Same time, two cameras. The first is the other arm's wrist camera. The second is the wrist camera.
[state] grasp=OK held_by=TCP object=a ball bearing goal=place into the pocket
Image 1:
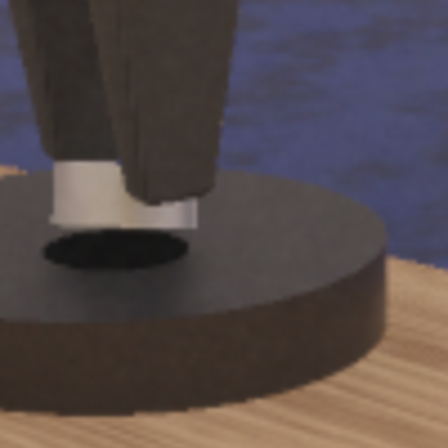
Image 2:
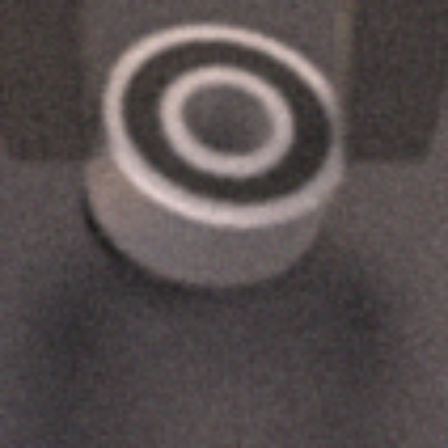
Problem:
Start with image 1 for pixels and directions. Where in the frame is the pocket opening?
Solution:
(114, 249)

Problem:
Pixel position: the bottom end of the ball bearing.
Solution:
(124, 226)

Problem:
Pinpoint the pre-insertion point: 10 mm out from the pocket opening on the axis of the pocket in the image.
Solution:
(112, 179)

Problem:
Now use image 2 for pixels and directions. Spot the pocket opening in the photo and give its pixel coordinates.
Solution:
(201, 196)

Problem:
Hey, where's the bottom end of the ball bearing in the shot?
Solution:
(206, 185)

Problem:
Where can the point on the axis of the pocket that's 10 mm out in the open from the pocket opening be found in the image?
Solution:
(199, 103)

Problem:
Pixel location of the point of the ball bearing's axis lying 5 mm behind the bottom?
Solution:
(218, 147)

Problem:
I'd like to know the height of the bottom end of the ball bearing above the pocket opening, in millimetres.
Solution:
2.9

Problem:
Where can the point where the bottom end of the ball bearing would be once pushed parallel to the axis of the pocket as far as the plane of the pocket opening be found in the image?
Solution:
(206, 210)

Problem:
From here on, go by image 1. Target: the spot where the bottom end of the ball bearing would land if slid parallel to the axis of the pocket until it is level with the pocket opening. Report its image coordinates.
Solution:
(125, 246)

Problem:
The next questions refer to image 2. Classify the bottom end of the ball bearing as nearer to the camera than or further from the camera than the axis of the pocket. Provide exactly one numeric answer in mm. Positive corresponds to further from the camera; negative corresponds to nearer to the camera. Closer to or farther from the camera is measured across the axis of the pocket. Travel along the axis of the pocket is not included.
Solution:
-1.8

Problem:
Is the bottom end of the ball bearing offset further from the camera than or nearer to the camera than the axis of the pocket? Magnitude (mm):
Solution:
1.8 mm nearer

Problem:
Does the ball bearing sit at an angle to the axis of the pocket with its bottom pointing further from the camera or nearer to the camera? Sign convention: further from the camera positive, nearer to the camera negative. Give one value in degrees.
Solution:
+11

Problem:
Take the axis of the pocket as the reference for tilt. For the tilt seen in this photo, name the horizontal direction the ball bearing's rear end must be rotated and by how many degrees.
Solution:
Left, 12°

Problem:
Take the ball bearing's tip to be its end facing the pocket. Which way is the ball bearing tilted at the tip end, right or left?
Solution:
Left

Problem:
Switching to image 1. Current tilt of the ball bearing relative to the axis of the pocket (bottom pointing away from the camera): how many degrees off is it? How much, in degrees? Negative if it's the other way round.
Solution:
-16

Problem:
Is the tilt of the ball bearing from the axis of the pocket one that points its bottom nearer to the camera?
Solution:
Yes

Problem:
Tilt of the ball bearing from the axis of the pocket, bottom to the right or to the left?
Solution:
Left
